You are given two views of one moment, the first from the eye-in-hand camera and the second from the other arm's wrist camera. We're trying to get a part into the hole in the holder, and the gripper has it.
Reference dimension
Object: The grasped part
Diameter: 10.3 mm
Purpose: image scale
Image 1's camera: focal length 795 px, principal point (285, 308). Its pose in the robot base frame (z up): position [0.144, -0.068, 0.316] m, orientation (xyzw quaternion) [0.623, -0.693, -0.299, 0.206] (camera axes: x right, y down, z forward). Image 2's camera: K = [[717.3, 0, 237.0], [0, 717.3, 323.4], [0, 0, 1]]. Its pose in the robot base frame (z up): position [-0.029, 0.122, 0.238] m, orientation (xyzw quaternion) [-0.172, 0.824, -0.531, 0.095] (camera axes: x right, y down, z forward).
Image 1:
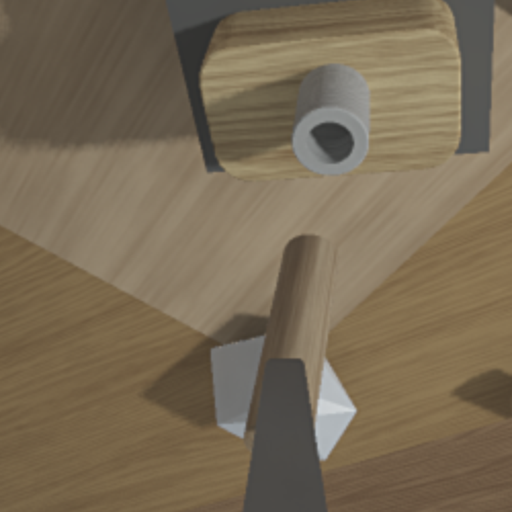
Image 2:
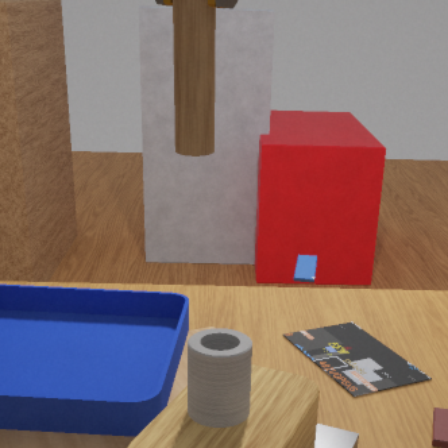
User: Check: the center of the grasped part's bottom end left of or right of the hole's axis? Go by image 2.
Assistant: Left
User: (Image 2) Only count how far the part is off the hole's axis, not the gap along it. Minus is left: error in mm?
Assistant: -7.5 mm
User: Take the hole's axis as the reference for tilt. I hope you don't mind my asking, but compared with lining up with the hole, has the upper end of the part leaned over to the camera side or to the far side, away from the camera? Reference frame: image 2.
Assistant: Camera side
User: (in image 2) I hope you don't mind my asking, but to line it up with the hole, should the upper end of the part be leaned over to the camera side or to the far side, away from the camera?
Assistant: Far side
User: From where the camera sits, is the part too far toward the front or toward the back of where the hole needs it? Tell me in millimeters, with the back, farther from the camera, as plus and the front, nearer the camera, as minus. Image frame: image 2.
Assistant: +3.1 mm
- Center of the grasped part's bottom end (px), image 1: (310, 256)
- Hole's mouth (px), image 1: (329, 143)
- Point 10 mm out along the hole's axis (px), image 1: (328, 165)
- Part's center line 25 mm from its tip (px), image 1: (293, 353)
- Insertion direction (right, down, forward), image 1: [0.09, -0.67, 0.74]
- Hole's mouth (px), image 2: (220, 341)
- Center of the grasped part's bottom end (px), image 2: (194, 151)
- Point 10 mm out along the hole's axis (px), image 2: (220, 310)
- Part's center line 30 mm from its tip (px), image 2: (194, 28)
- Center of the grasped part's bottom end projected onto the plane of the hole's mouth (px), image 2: (194, 336)
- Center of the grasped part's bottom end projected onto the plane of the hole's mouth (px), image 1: (325, 113)
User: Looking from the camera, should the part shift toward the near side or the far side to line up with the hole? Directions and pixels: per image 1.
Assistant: Far side
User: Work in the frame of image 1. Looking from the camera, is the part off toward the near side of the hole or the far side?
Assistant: Near side
